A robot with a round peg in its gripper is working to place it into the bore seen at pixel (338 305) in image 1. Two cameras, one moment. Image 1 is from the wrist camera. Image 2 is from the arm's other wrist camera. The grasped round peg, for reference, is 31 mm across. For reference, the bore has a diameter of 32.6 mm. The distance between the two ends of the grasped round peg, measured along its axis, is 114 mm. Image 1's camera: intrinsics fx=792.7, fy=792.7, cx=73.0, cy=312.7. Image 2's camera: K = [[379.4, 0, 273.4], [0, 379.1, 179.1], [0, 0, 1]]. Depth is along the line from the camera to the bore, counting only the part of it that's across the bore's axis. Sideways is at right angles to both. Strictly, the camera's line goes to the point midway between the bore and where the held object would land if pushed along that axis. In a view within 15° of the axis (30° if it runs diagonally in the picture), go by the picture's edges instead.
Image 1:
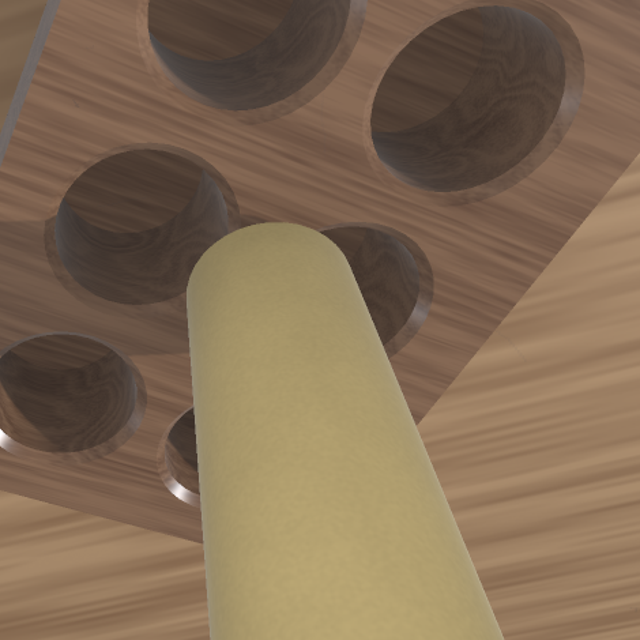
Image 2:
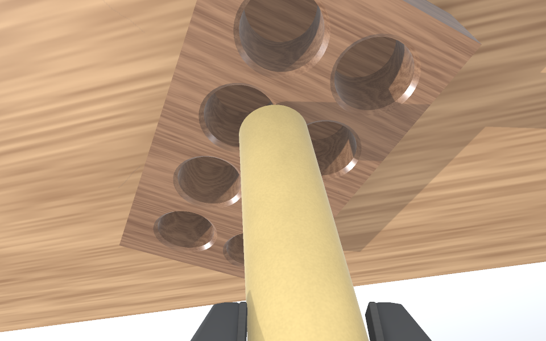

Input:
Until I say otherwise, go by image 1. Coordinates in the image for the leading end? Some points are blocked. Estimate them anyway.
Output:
[267, 289]

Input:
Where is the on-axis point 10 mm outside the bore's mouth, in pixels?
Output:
[354, 334]

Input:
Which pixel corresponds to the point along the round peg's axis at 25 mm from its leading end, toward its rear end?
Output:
[285, 369]

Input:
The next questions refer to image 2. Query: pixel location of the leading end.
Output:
[273, 132]

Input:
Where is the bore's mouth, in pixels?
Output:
[240, 120]

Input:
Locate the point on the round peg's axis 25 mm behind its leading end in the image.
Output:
[278, 167]

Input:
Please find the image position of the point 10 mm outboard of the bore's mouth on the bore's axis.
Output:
[238, 133]

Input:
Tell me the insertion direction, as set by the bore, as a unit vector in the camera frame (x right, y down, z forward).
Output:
[0.00, -0.67, 0.75]

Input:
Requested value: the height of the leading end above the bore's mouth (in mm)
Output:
1

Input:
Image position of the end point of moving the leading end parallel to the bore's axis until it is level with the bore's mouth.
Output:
[273, 130]

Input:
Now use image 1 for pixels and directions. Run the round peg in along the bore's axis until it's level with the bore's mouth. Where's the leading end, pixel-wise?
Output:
[265, 285]

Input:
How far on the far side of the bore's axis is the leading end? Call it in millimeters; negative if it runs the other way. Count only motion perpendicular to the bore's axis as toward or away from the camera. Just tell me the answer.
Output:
-11

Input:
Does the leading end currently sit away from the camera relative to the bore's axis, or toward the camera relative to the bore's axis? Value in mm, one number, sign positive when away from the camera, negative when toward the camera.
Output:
-11

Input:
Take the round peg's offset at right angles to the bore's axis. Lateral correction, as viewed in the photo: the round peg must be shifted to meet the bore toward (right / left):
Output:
Right

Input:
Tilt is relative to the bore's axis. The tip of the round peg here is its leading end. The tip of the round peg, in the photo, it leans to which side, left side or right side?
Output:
right

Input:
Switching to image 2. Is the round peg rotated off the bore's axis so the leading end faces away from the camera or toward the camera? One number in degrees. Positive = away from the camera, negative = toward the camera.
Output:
1

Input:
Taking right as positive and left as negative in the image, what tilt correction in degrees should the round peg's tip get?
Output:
5°

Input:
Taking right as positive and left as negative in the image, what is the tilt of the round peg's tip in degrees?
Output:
-5°
